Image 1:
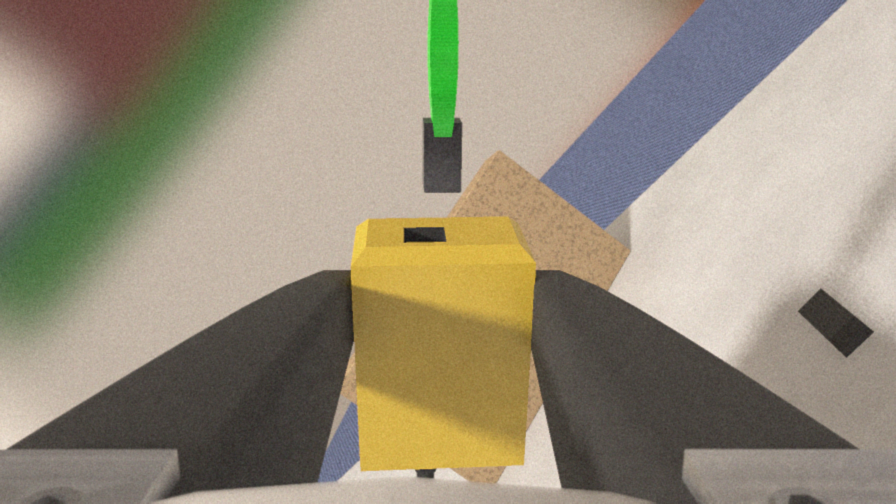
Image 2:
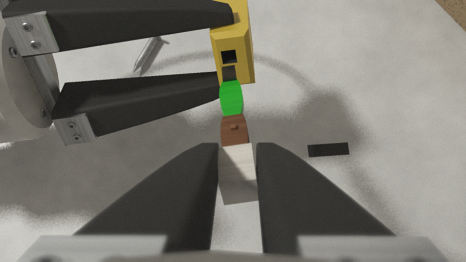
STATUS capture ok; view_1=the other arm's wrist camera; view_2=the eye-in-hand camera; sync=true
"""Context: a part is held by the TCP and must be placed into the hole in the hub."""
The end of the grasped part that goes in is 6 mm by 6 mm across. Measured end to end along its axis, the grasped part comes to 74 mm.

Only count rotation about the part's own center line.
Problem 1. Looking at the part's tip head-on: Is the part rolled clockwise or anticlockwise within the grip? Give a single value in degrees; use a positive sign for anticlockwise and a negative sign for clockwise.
-8
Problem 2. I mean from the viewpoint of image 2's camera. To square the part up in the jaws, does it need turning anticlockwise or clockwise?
Clockwise
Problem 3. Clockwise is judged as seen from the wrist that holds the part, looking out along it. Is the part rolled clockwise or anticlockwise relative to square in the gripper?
Anticlockwise
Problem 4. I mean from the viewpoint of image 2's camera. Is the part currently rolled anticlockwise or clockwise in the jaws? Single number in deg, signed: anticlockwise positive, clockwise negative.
+8
